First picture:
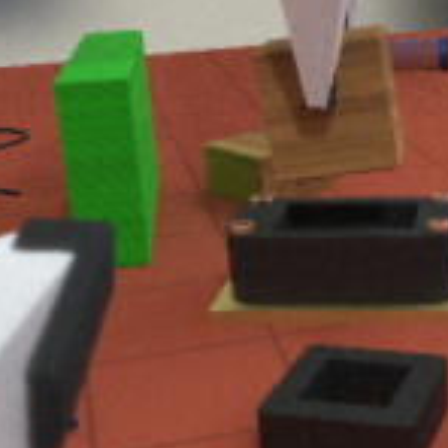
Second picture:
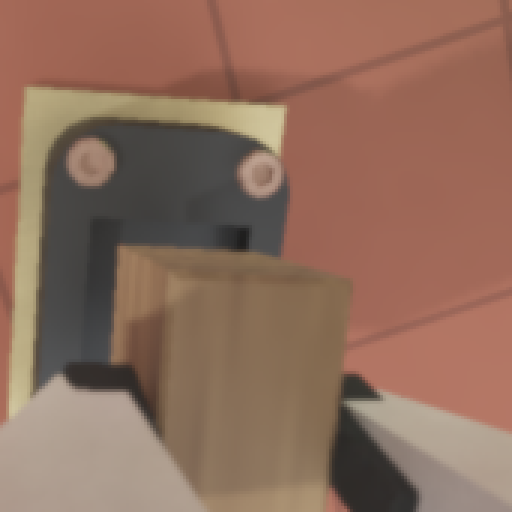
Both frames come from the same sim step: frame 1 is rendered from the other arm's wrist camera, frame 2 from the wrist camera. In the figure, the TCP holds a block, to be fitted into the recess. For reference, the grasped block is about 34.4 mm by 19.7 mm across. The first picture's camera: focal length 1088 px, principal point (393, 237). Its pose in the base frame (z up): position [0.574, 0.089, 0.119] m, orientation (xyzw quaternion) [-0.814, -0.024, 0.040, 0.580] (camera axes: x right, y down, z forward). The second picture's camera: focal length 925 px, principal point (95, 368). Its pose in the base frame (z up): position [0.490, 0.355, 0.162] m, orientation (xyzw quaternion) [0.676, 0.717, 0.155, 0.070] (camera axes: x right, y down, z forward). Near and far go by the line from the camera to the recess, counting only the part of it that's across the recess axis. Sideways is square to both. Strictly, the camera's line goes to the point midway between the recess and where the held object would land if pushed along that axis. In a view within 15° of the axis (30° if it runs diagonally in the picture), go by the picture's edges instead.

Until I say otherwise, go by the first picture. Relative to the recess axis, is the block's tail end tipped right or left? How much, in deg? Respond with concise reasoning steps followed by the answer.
Leading end at (342, 166)
10 mm back along its center line: (336, 132)
If it were straight, that would be at (340, 132)
The difference has a component of 4.1 px left
At about 3.57 px/mm, that's 4.1 / 3.57 = 1.1 mm
Its tail end leans asin(1.1 / 10) = 6° that way, so its leading end points right
Final answer: 6° left

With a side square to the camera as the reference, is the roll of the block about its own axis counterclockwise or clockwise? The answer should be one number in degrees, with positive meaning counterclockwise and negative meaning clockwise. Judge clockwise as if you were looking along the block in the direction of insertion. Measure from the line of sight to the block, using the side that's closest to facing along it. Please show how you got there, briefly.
Across its leading end, its midline runs from (285, 174) to (399, 159)
Square to the camera, that would run from (284, 176) to (399, 156)
So it's rolled about 10° clockwise
Final answer: -10

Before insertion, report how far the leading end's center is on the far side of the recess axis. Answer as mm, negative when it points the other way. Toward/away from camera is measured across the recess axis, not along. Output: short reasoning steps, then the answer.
The first picture: leading end at (342, 166), recess at (348, 215)
The second picture: leading end at (177, 367), recess at (159, 345)
Let g be the gap along the axis, d the offset away from the first picture's camera, and s the offset to the right in the first picture
s ≈ -1.0 mm
In the first picture it looks 13.8 mm out along the axis: 0.95 g + 0.3 d = 13.8
In the second picture it looks 0.7 mm across the axis (right is positive): 0.9 d - 0.44 s = 0.7
Solving: g = 14.4 mm, d = 0.3 mm
Final answer: 0.3
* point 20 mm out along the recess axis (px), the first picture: (344, 147)
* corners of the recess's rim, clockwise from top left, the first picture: (288, 203), (419, 201), (414, 228), (272, 230)
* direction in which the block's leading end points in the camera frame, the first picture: [0.15, 0.94, 0.31]
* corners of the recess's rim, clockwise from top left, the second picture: (91, 216), (250, 226), (220, 461), (73, 457)
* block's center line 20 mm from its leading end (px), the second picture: (210, 401)
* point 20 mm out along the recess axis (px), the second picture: (184, 387)
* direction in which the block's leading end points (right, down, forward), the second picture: [-0.12, -0.21, 0.97]
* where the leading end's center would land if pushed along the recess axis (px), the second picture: (160, 339)
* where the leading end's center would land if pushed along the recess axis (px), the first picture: (345, 215)

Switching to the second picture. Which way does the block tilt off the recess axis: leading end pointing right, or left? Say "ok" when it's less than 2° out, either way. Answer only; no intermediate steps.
left

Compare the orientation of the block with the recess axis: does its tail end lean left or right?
right

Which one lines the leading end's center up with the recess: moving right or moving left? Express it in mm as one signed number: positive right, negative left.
-0.7
